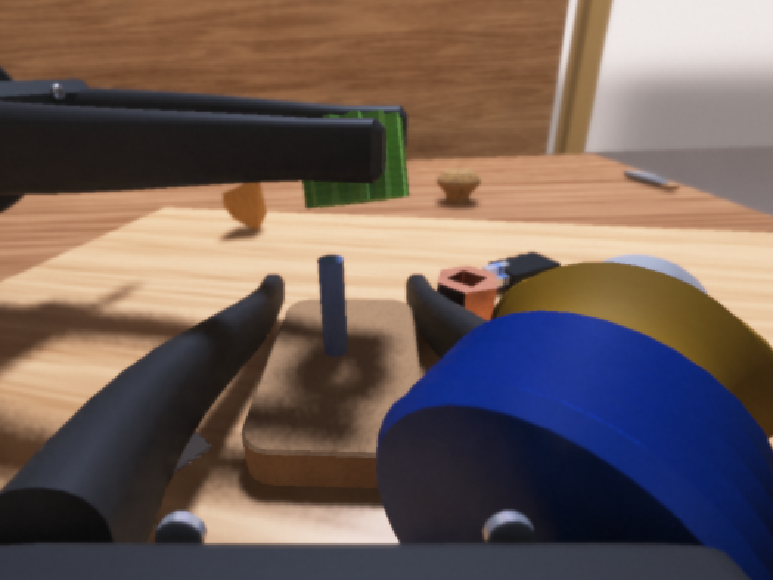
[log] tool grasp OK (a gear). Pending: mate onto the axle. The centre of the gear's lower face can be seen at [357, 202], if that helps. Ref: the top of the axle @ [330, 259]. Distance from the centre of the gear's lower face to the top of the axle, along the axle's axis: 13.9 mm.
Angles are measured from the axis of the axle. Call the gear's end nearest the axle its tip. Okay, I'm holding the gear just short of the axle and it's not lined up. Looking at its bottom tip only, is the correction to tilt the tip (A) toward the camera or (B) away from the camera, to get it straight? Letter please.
B
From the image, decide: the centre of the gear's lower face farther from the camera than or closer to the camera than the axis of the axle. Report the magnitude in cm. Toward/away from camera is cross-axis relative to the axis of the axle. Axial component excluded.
Farther, 0.67 cm
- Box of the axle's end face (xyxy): [317, 254, 343, 265]
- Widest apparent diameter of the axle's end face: 26 px
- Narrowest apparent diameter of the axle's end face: 10 px
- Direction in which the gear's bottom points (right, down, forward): [0.11, 0.99, 0.12]
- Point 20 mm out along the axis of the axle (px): [326, 187]
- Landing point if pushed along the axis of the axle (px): [358, 249]
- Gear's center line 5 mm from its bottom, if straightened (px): [356, 184]
